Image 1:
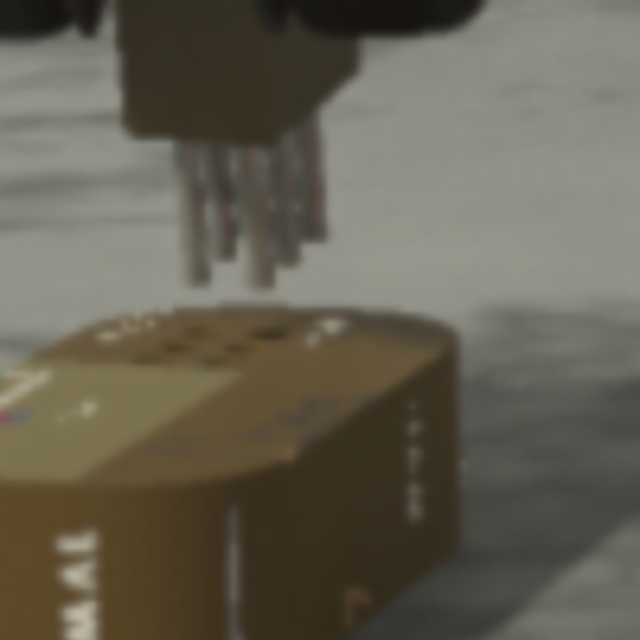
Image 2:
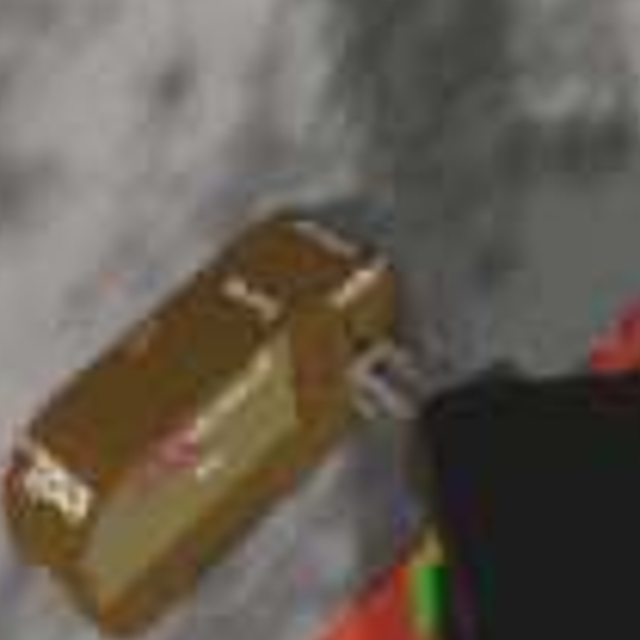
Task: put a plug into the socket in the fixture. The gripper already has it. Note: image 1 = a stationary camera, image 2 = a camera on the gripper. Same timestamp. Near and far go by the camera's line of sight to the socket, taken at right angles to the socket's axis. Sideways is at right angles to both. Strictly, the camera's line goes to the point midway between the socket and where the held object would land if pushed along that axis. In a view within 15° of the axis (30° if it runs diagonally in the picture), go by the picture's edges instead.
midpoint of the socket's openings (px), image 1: (213, 347)
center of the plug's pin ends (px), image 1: (256, 260)
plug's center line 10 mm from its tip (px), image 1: (242, 63)
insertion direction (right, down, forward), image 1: [0.03, 0.91, 0.40]
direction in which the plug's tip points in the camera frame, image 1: [0.07, 0.84, 0.53]
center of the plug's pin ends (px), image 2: (389, 365)
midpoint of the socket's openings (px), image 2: (330, 361)
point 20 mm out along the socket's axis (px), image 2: (518, 488)
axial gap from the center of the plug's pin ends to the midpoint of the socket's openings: 3.6 mm
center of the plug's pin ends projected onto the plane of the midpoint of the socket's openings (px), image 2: (358, 344)
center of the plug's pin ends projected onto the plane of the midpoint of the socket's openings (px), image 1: (258, 332)
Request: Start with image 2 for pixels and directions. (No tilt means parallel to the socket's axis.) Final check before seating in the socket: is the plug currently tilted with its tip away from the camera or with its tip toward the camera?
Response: It is tilted with its tip 4° away from the camera.
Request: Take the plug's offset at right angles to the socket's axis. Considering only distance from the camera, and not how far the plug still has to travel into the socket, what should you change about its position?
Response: Move it closer to the camera
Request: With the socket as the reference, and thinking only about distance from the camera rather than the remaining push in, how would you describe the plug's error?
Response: Further from the camera than the target
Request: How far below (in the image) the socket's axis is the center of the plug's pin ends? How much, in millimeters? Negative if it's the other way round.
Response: -2.6
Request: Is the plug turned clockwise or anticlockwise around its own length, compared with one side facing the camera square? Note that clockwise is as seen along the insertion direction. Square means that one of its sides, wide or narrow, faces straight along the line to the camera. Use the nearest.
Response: clockwise
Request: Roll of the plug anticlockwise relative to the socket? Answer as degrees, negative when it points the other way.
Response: -4
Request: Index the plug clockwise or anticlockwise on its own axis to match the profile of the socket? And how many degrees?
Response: anticlockwise, 4°
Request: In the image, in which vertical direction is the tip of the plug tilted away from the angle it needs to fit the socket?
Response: Up
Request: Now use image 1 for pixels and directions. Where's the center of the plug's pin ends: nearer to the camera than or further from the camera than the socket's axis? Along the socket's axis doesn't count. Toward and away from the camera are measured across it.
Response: further
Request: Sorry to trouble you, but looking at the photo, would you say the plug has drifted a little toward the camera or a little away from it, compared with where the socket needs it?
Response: away
